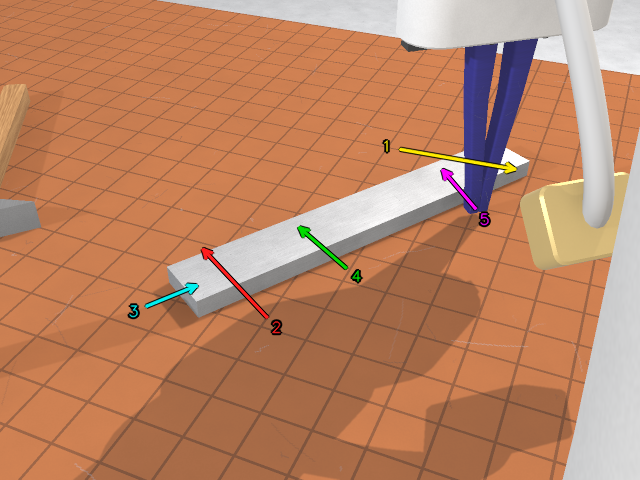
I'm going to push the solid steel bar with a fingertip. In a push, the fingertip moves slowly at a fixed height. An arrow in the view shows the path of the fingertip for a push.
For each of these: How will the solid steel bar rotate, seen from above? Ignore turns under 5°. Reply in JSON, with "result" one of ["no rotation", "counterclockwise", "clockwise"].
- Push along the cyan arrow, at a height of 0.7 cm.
{"result": "no rotation"}
